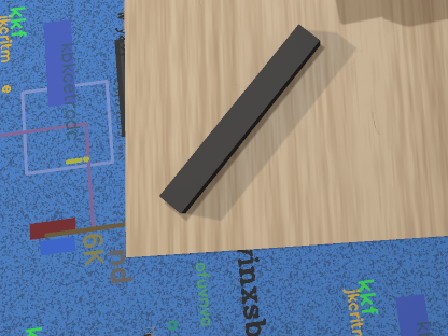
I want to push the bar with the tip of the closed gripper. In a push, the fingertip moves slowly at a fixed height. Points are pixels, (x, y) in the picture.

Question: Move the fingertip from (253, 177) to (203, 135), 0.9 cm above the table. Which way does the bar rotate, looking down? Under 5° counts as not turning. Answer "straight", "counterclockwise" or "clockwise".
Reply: clockwise
